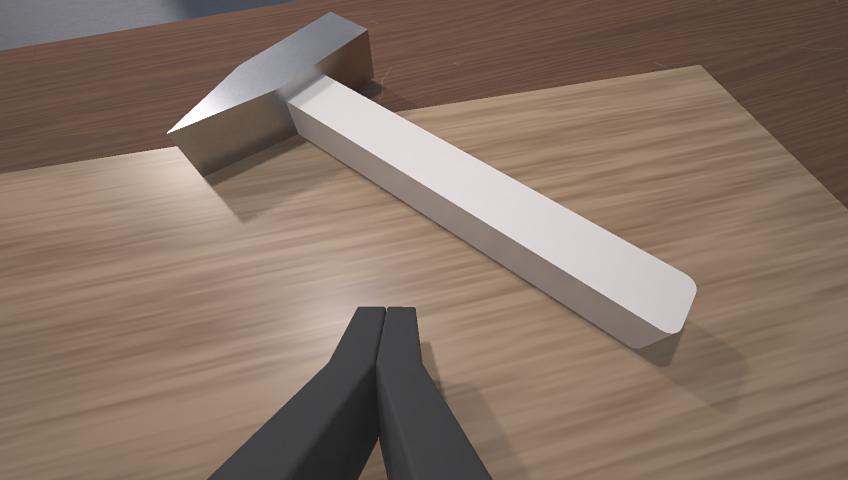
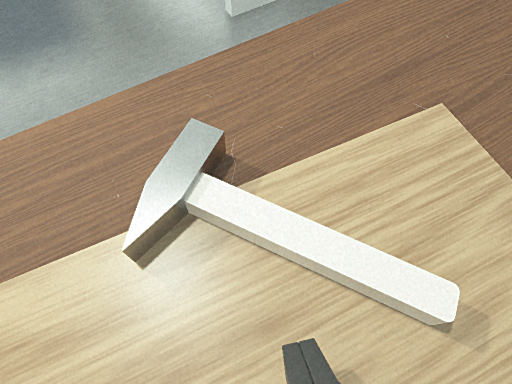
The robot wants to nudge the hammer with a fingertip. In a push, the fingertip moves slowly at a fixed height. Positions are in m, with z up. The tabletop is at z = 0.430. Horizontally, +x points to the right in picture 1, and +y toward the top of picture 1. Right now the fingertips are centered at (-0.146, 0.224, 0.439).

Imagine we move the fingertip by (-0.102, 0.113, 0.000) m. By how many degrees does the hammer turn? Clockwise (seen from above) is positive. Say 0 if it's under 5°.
48

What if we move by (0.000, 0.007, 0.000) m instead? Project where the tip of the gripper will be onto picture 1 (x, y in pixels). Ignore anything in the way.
(388, 318)
